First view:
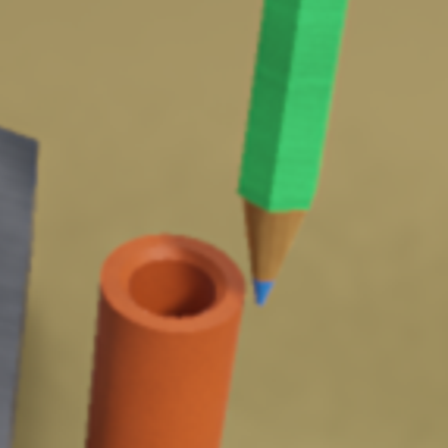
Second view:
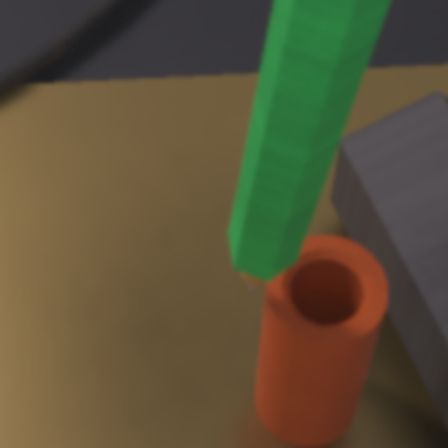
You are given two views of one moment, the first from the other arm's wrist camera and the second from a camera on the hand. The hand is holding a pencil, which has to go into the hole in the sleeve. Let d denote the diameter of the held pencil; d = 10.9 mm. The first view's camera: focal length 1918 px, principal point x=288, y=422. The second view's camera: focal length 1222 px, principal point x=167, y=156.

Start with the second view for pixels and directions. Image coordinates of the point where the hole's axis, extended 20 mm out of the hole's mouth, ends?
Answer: x=339, y=224

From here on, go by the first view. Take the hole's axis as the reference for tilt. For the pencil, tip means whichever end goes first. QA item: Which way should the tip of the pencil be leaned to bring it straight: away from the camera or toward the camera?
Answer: The tip should be leaned 9° away from the camera.

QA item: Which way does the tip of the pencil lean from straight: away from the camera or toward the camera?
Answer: The tip leans 9° toward the camera.

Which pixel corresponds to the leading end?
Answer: x=259, y=302

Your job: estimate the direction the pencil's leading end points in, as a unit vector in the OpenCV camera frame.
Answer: [-0.14, 0.79, 0.59]

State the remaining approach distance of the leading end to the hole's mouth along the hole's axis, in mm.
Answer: 1 mm

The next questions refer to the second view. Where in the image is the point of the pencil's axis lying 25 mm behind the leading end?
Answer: x=268, y=227

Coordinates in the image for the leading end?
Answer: x=251, y=285

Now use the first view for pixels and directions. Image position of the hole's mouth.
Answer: x=173, y=281

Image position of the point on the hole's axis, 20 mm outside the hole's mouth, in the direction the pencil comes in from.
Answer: x=188, y=163

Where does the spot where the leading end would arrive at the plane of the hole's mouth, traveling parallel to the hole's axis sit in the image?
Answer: x=258, y=309

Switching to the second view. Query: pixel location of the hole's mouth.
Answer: x=327, y=288

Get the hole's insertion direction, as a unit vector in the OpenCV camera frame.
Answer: [0.02, 0.55, 0.83]

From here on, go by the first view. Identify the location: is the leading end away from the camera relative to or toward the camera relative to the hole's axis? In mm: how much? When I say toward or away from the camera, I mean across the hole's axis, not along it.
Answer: 3 mm toward

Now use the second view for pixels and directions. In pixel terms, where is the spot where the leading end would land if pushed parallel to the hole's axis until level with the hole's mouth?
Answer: x=251, y=289

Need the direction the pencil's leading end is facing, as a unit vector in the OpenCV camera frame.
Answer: [-0.03, 0.42, 0.91]

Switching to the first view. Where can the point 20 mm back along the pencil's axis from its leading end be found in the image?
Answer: x=280, y=170
